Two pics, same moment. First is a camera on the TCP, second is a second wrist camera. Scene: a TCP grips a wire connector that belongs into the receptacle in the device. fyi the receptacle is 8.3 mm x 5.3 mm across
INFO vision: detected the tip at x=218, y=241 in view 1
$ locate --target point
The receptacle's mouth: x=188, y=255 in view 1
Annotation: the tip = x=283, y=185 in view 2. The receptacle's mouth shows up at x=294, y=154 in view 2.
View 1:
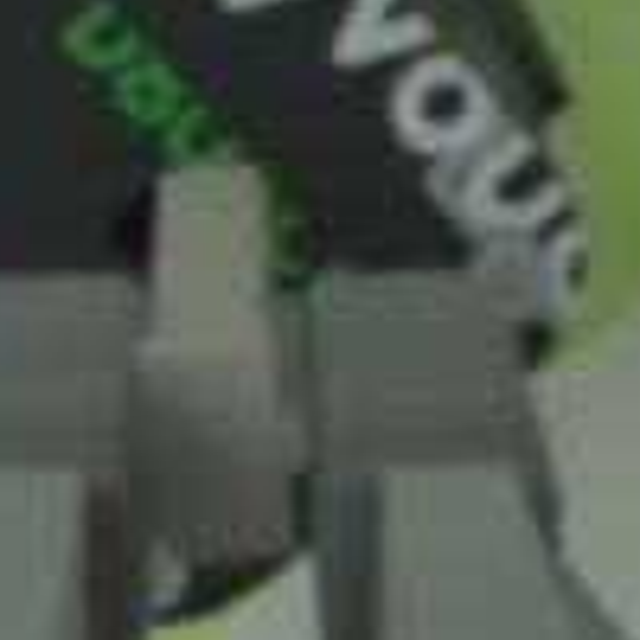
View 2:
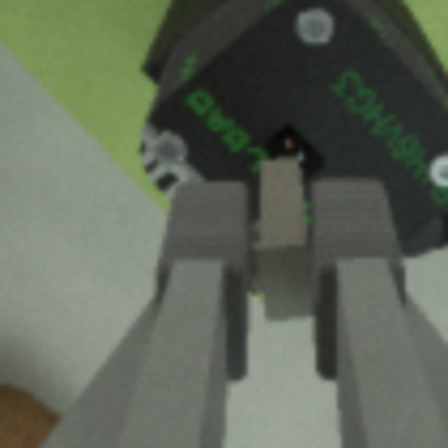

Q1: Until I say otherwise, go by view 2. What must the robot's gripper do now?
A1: Roll the wire connector 34° counterclockwise, as seen from its back end. Move the wire connector 1.7 mm right and 2.5 mm towards the camera. Then push it straight in.

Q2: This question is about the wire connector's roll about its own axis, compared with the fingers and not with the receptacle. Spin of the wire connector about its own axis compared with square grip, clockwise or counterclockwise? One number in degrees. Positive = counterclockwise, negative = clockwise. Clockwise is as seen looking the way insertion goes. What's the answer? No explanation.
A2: +7
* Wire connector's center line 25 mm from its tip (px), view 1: x=217, y=439
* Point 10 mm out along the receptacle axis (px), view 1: x=186, y=324
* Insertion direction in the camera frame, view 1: [-0.02, -0.25, 0.97]
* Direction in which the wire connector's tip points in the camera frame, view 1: [-0.02, -0.25, 0.97]
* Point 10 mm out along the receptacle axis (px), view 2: x=296, y=183
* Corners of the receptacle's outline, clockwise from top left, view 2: x=259, y=145, x=289, y=121, x=328, y=163, x=299, y=186
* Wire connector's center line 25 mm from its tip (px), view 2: x=285, y=276
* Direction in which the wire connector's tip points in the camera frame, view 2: [-0.01, -0.21, 0.98]
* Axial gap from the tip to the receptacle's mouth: 4.9 mm
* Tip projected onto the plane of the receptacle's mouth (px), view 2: x=282, y=171
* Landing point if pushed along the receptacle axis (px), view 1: x=218, y=210
